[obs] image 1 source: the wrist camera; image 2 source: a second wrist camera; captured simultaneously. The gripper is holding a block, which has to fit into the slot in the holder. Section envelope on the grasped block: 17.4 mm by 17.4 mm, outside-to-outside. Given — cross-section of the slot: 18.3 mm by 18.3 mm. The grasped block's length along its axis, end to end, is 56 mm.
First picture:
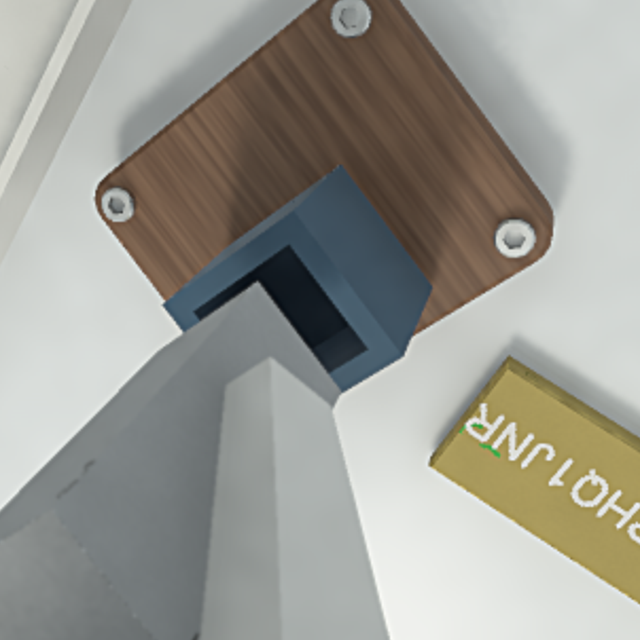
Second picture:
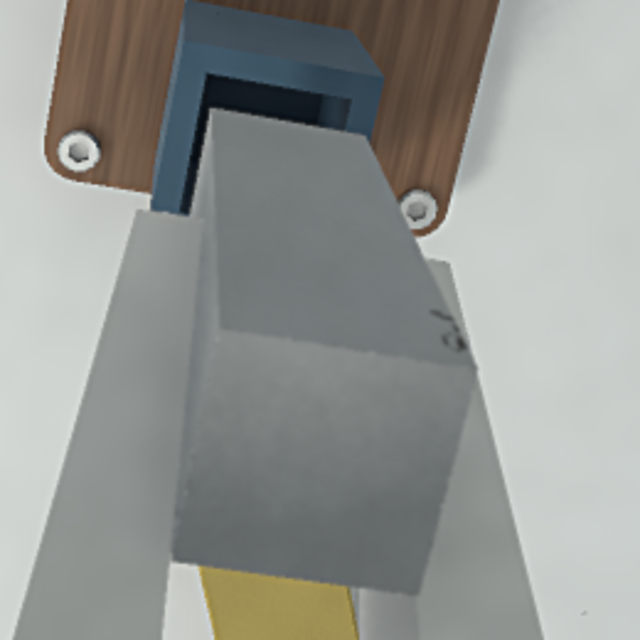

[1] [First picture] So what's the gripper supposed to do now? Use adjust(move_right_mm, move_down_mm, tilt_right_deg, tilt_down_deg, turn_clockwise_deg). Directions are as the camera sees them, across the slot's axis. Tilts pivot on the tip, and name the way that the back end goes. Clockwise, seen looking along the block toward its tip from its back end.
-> adjust(-0.1, 0.0, 0, 0, 0)
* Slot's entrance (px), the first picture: [278, 330]
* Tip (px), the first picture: [248, 370]
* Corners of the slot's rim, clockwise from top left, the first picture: [192, 311], [289, 243], [368, 349], [268, 410]
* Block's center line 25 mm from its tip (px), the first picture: [179, 461]
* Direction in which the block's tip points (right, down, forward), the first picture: [0.34, -0.32, 0.89]
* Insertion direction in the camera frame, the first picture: [0.34, -0.31, 0.89]
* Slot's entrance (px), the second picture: [264, 156]
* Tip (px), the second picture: [273, 195]
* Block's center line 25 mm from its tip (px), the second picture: [289, 284]
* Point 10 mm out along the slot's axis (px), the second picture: [269, 181]
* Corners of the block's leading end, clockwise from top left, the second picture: [211, 107], [365, 135], [332, 279], [182, 254]
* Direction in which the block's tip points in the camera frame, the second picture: [-0.06, -0.24, 0.97]
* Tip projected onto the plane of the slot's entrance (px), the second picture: [265, 156]
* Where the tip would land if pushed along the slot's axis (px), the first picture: [278, 330]
